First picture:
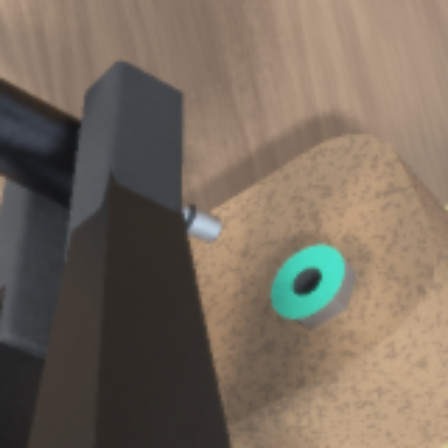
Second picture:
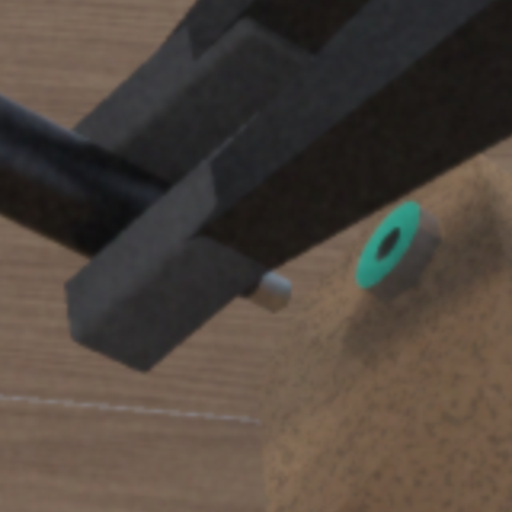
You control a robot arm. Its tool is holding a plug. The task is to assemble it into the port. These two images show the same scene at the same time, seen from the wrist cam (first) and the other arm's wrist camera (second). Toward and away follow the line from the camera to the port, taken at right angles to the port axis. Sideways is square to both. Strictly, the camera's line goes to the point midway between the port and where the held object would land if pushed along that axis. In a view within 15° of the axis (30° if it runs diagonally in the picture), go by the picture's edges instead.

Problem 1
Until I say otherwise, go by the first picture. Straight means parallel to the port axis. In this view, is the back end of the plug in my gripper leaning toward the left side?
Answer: Yes
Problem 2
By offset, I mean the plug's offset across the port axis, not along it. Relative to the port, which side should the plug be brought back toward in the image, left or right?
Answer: Right
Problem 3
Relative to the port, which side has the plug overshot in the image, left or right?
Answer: Left
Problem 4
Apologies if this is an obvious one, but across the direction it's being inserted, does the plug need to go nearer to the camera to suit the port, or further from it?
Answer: nearer
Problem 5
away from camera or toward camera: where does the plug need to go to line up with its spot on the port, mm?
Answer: toward camera, 10.0 mm
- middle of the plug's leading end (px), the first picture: [215, 231]
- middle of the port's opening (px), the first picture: [307, 281]
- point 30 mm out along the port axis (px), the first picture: [142, 130]
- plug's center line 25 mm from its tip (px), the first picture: [33, 144]
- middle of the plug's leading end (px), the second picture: [282, 297]
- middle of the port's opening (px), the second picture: [388, 244]
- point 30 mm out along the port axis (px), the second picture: [137, 74]
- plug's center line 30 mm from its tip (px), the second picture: [31, 171]
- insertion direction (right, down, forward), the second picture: [0.75, 0.51, 0.42]
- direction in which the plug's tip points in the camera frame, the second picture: [0.67, 0.37, 0.65]
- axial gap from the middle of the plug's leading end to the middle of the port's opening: 7.1 mm
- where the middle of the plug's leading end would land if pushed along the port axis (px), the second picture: [340, 335]
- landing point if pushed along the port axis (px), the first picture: [249, 261]
